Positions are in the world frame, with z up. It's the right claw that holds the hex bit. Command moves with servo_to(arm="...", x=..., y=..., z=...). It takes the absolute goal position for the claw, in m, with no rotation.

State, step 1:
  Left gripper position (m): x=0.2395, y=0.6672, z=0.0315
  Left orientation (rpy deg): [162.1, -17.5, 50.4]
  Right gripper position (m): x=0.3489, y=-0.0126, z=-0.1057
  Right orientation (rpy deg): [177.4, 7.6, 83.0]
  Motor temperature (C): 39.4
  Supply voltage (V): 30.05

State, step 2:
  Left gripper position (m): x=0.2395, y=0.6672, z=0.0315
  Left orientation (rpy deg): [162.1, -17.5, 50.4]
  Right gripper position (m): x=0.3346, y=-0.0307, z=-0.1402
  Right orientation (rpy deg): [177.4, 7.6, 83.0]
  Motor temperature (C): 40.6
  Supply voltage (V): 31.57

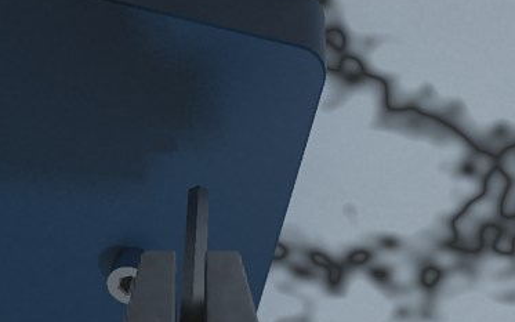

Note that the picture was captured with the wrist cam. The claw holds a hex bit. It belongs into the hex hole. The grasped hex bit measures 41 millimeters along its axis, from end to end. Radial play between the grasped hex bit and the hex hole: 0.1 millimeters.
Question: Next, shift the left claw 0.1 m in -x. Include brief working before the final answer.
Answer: Now at x=0.2395, y=0.6672, z=0.0315
Move by x=-0.1000, y=0.0000, z=0.0000
x: 0.2395 - 0.1000 = 0.1395
y: 0.6672 + 0.0000 = 0.6672
z: 0.0315 + 0.0000 = 0.0315
Answer: servo_to(arm="left", x=0.1395, y=0.6672, z=0.0315)
